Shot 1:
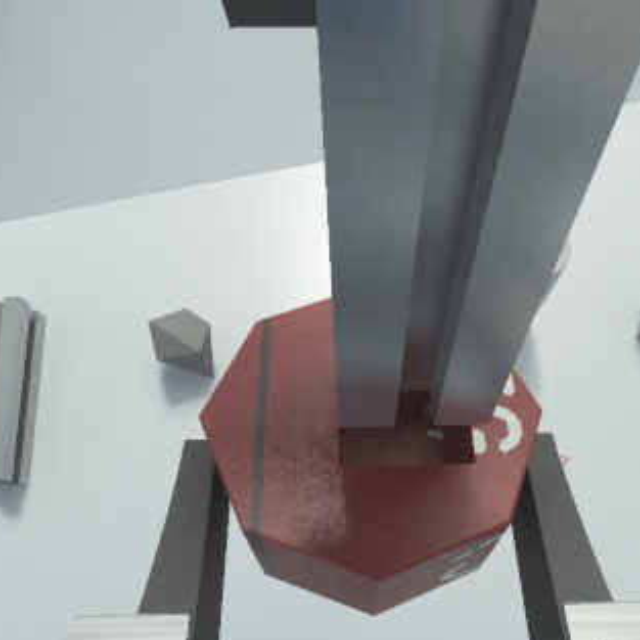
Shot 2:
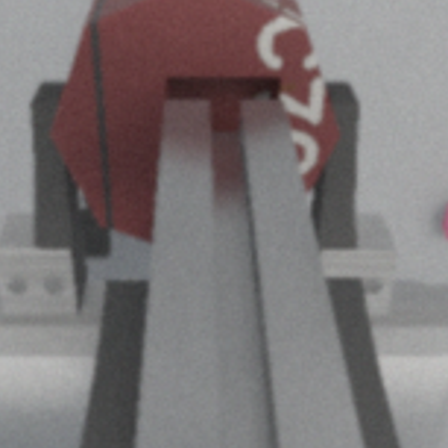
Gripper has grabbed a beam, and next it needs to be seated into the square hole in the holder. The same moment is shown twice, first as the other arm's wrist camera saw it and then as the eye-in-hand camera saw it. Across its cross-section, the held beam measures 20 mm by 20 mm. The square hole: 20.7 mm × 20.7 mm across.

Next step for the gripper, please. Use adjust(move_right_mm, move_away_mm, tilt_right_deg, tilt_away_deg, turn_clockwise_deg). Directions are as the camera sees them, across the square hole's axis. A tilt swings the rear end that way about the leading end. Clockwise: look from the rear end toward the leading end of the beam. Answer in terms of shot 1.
adjust(0.0, 0.0, 0, 0, 0)
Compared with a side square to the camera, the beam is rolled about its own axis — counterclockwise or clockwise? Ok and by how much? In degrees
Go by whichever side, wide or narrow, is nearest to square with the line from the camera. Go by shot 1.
10.2 degrees counterclockwise
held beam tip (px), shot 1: (409, 365)
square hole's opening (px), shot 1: (403, 407)
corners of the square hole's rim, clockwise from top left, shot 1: (337, 355), (461, 353), (476, 463), (338, 466)
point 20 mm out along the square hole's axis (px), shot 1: (416, 316)
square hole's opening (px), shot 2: (222, 132)
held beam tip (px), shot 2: (223, 156)
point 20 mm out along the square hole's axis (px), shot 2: (225, 182)
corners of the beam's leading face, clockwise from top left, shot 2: (165, 100), (284, 100), (276, 207), (168, 207)
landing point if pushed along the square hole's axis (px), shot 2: (222, 132)
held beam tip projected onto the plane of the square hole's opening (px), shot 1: (403, 406)
